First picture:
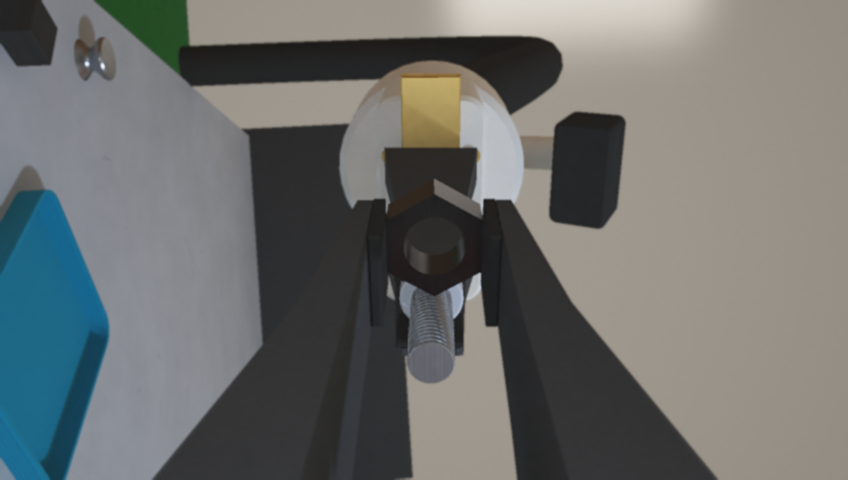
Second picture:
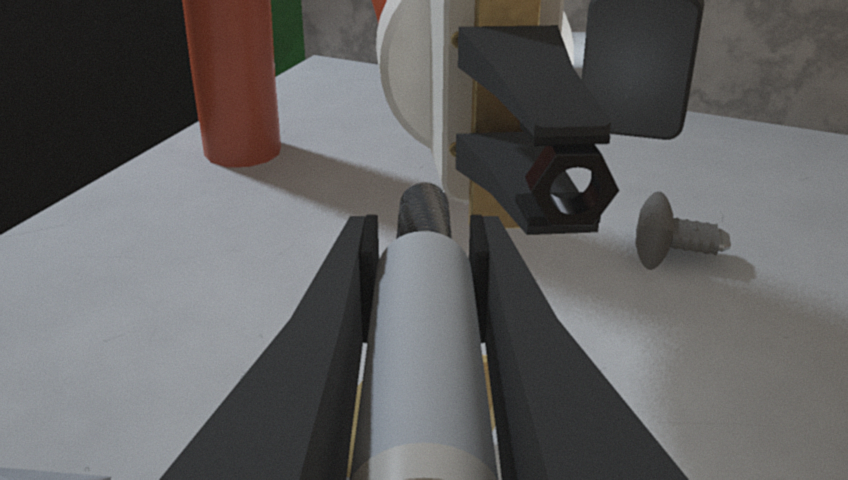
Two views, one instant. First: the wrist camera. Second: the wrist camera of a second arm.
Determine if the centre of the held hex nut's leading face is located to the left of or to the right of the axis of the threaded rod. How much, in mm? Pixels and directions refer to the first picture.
0.4 mm right

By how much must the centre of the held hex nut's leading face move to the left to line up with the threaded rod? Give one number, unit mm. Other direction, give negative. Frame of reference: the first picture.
0.4

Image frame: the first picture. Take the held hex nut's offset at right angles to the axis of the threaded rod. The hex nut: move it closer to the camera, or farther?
Farther

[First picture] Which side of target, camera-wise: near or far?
Near.

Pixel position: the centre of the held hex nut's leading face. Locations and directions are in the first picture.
(434, 228)

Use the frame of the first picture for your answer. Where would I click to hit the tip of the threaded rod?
(430, 364)

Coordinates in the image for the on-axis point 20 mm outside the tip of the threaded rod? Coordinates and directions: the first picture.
(430, 425)

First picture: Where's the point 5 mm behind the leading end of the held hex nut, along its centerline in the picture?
(434, 238)

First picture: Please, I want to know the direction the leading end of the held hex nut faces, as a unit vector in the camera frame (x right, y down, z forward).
[0.01, -0.38, 0.92]

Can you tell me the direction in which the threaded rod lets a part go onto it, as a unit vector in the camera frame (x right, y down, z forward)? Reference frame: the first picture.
[0.01, -0.37, 0.93]

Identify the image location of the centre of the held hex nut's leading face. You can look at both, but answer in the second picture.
(575, 191)

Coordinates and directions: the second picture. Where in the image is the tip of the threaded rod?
(424, 204)

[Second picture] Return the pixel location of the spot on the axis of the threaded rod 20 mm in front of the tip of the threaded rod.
(424, 169)

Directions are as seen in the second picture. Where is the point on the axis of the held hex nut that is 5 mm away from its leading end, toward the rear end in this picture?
(570, 182)

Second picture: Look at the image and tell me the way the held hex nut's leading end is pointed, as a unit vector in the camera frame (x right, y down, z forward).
[0.01, 0.44, -0.90]

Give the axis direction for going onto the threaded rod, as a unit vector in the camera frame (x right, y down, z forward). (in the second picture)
[0.00, 0.43, -0.90]

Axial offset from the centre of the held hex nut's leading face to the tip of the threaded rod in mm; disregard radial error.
5.3 mm

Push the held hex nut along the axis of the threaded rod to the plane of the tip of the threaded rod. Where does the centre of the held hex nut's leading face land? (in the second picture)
(580, 201)

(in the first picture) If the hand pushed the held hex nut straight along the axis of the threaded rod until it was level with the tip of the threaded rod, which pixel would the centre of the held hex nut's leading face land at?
(434, 218)
